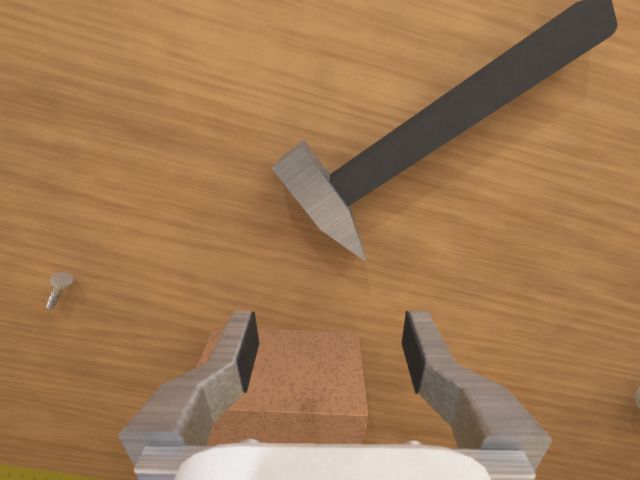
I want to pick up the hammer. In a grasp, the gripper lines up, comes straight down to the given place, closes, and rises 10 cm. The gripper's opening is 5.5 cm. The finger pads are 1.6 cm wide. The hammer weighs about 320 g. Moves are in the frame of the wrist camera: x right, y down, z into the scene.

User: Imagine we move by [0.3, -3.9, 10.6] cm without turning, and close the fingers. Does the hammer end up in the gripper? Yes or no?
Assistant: Yes

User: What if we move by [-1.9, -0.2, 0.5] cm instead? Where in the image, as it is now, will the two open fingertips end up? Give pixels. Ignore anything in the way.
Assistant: [211, 320] and [351, 319]

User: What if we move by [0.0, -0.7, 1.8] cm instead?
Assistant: [265, 300] and [392, 300]

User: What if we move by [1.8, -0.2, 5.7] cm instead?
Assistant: [309, 295] and [408, 295]

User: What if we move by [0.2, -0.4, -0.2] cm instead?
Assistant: [260, 318] and [409, 318]

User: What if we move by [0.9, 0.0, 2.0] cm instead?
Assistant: [287, 314] and [412, 314]

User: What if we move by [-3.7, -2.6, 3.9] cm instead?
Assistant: [199, 254] and [308, 254]

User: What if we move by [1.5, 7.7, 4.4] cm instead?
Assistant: [303, 452] and [410, 453]

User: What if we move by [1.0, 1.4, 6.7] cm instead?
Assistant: [296, 319] and [389, 319]
